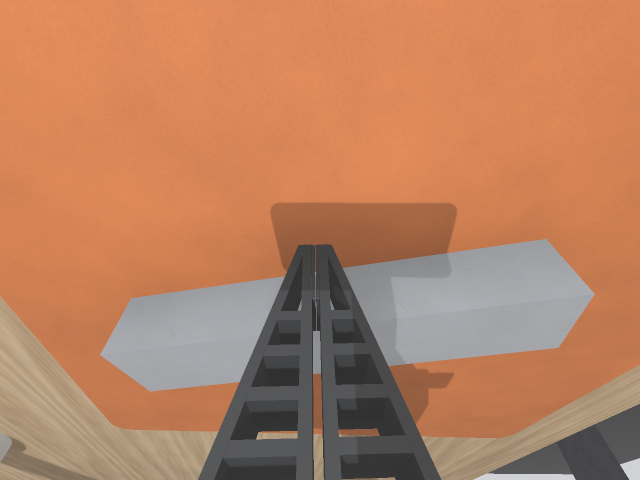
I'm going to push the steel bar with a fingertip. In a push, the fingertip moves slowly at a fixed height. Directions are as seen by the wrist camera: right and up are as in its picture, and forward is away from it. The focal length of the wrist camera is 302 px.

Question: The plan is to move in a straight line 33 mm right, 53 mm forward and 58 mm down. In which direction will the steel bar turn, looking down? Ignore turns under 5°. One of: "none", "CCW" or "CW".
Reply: CW

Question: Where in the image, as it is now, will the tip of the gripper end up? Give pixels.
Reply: (379, 364)

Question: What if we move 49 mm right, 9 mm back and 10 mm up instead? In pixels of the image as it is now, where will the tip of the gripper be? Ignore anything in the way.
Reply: (466, 234)

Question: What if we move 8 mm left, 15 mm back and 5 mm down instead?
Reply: (287, 282)

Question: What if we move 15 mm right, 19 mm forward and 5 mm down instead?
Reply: (353, 271)

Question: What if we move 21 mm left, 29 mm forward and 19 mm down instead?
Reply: (269, 299)

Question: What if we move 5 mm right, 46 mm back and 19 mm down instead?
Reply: (336, 376)

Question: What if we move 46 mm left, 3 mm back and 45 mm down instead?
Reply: (181, 392)
